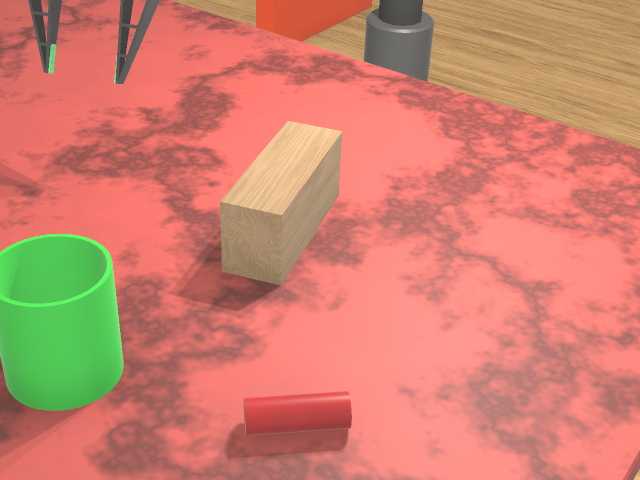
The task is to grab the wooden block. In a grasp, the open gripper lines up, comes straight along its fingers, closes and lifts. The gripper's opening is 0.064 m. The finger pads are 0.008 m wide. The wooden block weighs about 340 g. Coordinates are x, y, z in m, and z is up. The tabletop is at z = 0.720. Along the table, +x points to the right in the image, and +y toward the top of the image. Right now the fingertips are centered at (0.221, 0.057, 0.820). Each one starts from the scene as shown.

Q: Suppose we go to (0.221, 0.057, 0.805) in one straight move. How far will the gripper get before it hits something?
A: All the way

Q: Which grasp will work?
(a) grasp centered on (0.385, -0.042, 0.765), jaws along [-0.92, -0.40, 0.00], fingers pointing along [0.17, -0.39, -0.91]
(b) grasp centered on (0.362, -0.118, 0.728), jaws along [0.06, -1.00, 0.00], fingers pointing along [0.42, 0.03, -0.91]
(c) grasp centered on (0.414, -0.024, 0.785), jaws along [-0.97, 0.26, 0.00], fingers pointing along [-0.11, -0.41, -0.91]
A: (c)

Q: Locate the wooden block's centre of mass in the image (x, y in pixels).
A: (284, 198)
